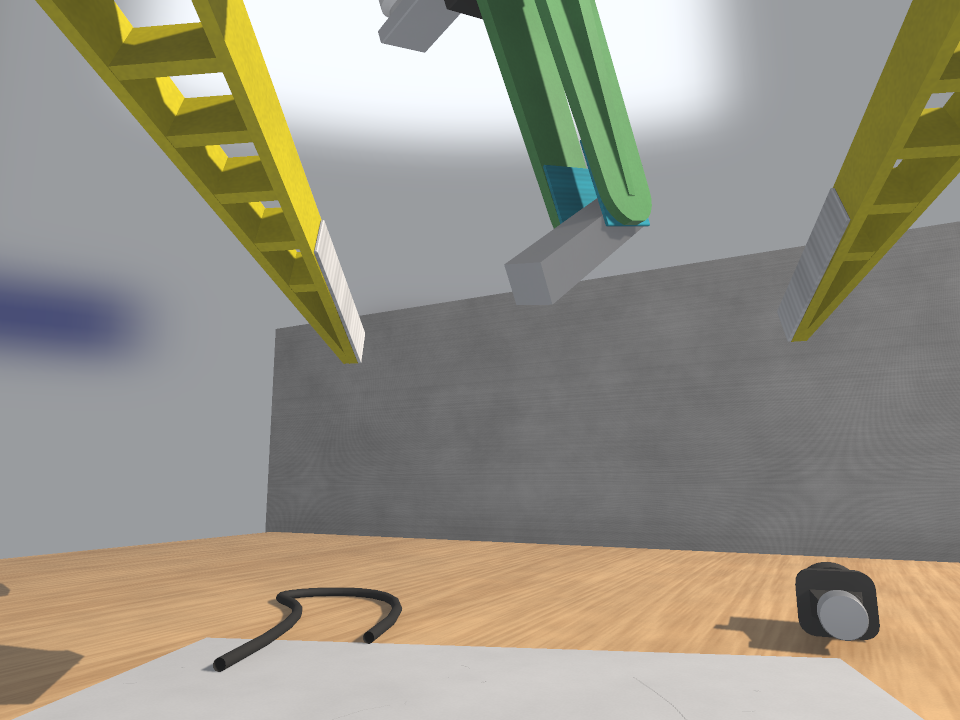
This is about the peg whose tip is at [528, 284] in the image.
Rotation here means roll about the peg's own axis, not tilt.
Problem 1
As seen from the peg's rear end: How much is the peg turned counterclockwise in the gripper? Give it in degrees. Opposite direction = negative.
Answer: 20
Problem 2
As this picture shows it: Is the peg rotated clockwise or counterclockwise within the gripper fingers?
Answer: clockwise
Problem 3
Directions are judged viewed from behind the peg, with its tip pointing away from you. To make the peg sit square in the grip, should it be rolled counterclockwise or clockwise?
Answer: clockwise
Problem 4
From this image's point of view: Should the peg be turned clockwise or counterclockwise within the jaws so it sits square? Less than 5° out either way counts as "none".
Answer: counterclockwise
